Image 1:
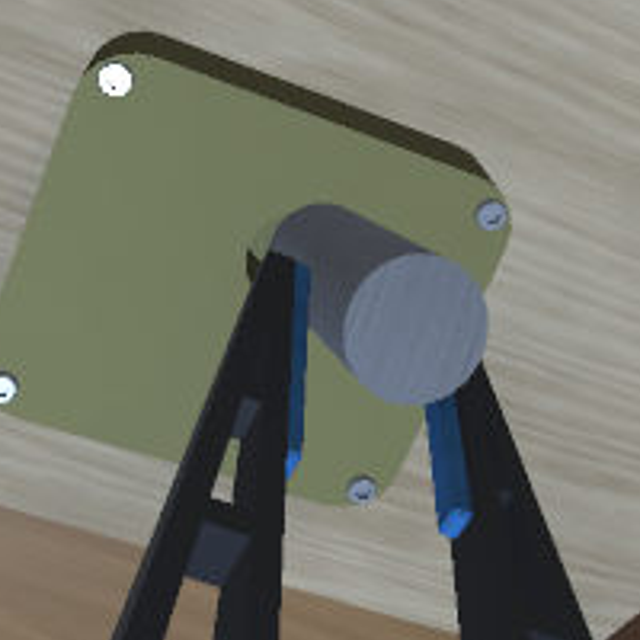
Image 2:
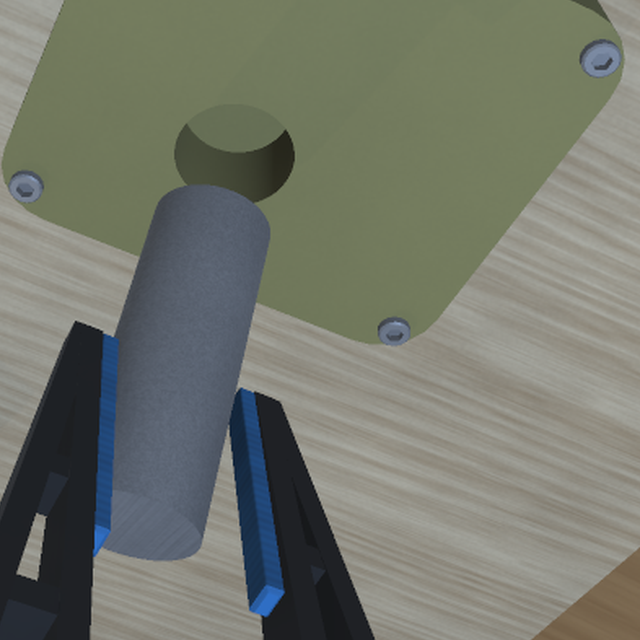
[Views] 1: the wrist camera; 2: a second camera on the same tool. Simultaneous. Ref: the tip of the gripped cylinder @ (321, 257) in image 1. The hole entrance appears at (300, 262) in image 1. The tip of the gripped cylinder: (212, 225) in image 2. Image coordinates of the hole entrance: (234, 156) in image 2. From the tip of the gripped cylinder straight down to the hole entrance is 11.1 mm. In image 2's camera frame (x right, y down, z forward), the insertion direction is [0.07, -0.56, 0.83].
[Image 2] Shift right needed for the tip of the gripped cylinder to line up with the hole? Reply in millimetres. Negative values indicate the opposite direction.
+2.6
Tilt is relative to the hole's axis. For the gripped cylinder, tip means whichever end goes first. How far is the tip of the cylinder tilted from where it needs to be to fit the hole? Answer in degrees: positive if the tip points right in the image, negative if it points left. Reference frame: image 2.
+8°
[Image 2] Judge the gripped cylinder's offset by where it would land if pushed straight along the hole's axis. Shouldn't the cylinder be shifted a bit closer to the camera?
Yes
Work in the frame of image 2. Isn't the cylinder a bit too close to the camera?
No
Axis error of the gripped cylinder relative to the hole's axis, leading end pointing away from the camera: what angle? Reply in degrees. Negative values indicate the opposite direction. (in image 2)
-14
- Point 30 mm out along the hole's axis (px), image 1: (314, 346)
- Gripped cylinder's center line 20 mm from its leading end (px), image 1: (353, 281)
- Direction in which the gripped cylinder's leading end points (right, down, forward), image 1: [-0.28, -0.04, 0.96]
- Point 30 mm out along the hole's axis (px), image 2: (226, 276)
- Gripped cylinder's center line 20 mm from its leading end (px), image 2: (182, 332)
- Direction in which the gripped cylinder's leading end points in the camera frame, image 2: [0.22, -0.72, 0.66]
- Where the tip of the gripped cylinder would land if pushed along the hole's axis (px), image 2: (215, 184)
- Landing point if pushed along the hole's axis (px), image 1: (315, 231)
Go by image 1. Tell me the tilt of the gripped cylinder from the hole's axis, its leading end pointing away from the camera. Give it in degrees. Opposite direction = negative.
+12
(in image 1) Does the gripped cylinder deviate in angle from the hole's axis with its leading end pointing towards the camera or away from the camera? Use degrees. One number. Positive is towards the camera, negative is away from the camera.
-12
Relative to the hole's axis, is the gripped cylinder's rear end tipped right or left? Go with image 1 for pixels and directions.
Right
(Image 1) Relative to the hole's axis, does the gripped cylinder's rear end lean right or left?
Right
